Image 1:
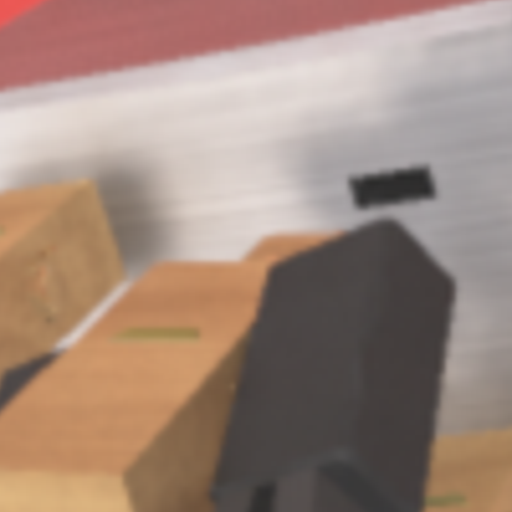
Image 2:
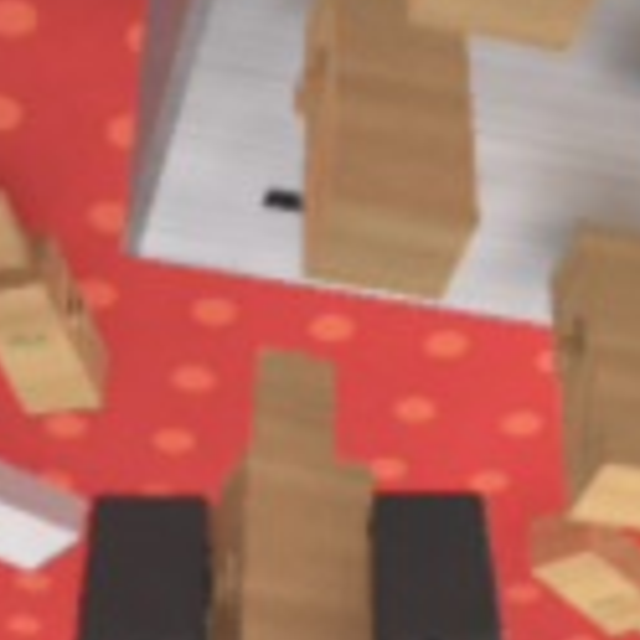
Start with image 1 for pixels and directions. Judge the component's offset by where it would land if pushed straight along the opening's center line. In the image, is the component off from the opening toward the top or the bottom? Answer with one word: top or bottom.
top
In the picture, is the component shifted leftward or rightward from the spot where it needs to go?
It's shifted leftward.
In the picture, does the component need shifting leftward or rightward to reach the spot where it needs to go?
It needs shifting rightward.
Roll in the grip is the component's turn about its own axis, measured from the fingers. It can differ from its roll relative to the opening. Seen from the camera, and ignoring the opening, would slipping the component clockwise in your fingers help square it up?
No
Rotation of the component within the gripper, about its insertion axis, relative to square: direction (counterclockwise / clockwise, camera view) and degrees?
clockwise, 20°
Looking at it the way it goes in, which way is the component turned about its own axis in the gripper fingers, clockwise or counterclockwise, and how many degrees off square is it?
20° clockwise
